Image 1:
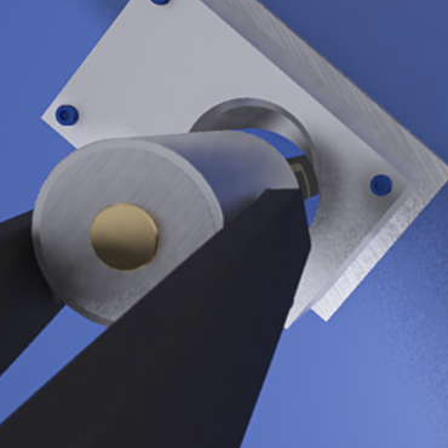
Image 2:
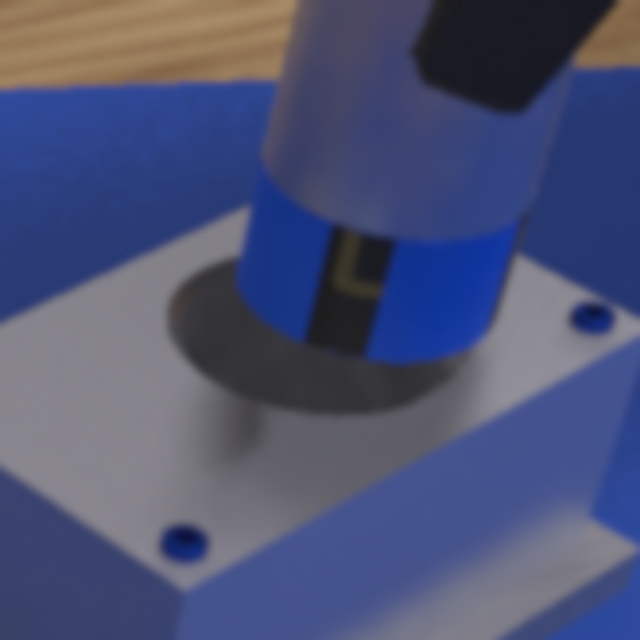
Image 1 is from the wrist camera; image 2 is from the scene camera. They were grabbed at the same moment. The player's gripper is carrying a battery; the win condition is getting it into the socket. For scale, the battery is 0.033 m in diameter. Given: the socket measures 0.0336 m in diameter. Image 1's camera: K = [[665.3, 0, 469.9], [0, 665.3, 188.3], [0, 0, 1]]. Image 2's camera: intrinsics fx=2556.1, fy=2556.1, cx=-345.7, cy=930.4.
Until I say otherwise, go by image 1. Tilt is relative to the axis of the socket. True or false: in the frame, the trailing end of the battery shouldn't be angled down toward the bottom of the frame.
True

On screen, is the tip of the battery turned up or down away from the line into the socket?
up

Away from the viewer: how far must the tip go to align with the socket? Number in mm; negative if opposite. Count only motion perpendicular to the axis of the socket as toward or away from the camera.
2.2

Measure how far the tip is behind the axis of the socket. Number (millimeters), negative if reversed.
-2.2

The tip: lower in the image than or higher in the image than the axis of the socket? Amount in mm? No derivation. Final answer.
Lower, 6.2 mm

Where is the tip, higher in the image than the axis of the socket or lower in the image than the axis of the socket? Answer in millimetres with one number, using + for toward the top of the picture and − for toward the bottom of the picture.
-6.2

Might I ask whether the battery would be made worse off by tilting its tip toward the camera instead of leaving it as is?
No

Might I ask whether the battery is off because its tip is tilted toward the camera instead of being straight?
No

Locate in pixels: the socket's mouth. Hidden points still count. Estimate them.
(248, 169)

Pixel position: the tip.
(255, 192)

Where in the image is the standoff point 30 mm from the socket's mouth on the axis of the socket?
(194, 177)

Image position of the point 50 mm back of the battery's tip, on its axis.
(159, 225)

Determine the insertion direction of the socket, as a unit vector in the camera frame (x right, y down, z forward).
[0.07, -0.09, 0.99]

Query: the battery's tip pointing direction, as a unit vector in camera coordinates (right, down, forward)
[0.03, -0.12, 0.99]

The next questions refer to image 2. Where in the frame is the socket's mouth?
(313, 329)

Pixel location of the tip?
(365, 293)

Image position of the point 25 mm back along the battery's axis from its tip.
(413, 109)

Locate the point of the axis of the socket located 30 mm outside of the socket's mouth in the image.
(361, 113)

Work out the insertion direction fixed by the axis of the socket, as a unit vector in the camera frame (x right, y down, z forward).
[0.00, 0.69, 0.72]

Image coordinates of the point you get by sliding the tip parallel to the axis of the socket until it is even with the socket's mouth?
(359, 320)

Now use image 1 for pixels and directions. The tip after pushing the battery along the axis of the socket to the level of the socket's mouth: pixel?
(261, 191)

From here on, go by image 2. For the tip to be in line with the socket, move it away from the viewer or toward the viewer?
Toward
